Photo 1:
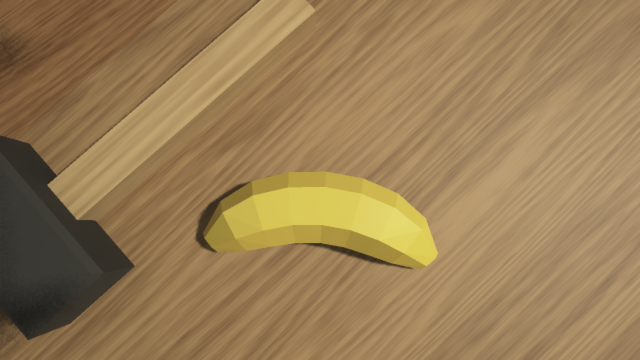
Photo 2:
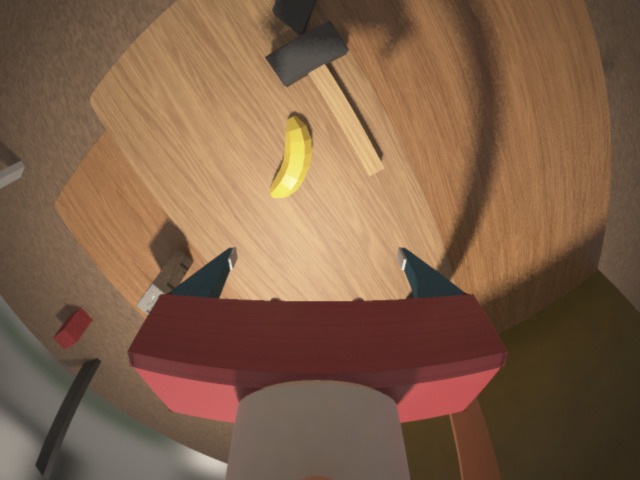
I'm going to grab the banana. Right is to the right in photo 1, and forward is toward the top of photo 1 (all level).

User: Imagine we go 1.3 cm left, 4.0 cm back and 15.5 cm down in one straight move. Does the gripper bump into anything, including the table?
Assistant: No.
